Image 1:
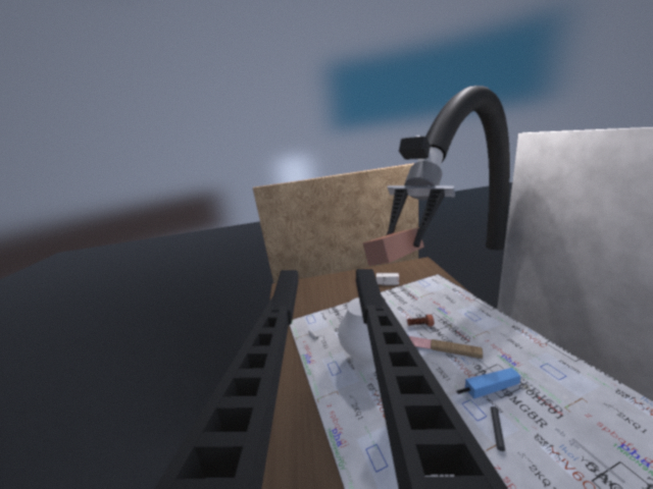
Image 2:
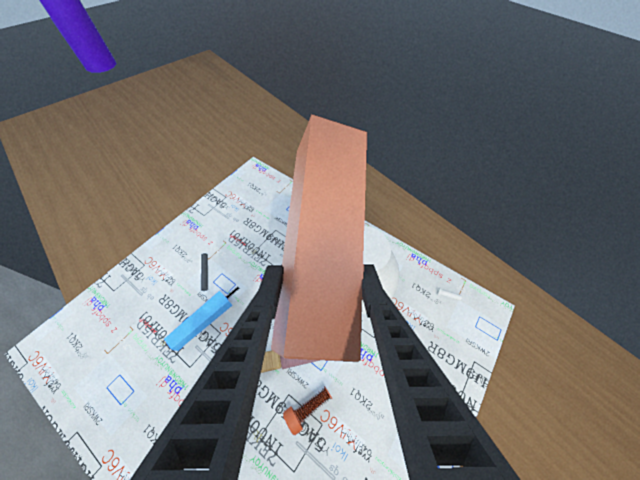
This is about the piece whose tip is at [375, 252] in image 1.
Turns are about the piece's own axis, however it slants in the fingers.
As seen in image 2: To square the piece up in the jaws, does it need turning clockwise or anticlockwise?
Anticlockwise
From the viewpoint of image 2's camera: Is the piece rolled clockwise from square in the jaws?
Yes
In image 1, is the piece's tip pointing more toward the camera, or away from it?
Toward
